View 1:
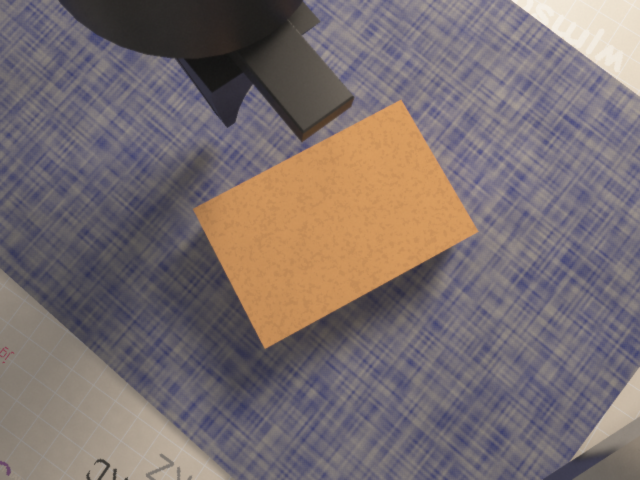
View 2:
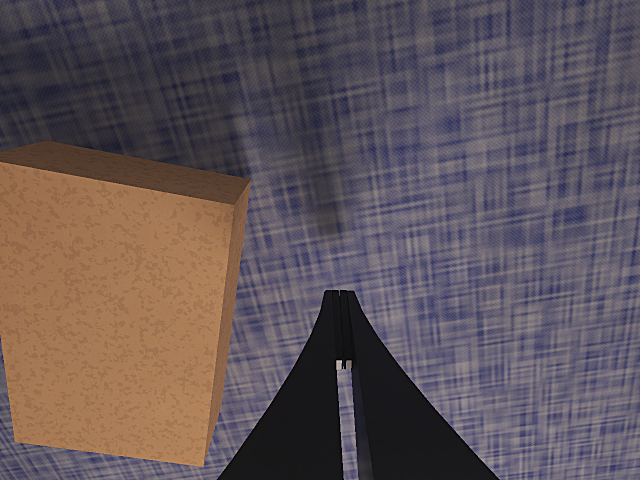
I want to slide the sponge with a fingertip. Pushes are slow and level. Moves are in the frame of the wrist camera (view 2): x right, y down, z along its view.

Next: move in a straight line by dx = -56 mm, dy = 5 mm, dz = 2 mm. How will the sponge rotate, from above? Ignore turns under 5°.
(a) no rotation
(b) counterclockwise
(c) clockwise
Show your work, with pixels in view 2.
The push goes from [339, 294] to [175, 308].
In view 2, it goes mostly left.
The center of mass is at [130, 313].
The push's line passes through the center of mass.
Pushing left, through the center of mass, slides it with almost no turn.
Answer: a

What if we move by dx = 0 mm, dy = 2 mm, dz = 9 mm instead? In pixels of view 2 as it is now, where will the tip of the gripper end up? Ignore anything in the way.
[337, 295]

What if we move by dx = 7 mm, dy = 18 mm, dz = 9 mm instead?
[357, 341]

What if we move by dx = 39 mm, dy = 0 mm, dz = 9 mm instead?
[445, 290]
